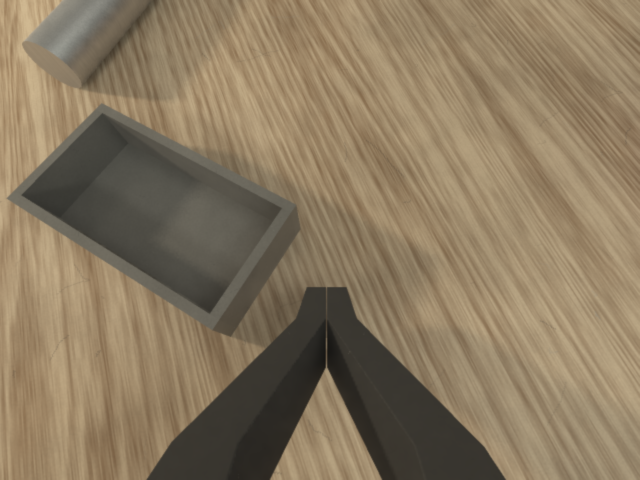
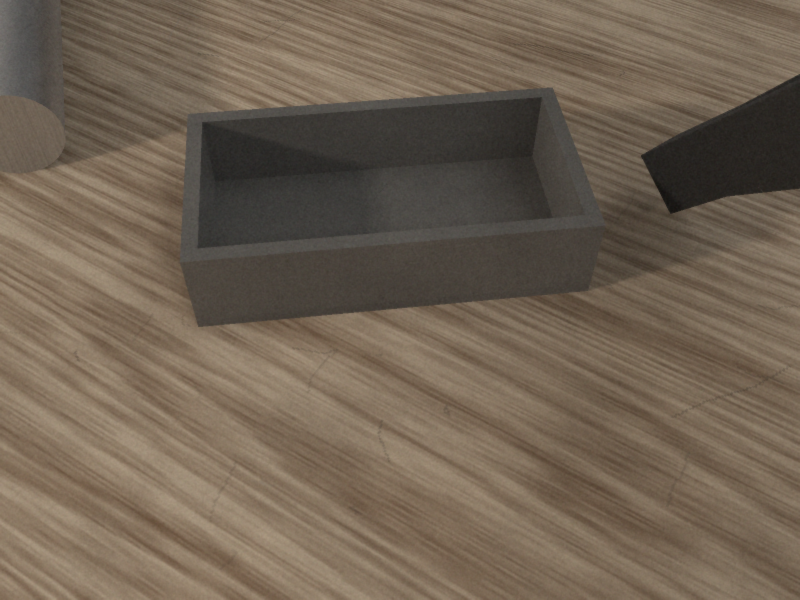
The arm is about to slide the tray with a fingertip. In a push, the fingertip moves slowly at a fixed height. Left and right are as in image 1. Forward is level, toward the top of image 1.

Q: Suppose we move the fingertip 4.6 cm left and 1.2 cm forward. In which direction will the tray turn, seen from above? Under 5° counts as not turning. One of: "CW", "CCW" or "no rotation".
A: CW

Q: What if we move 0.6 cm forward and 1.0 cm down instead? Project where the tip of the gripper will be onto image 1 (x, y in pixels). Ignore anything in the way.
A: [326, 297]
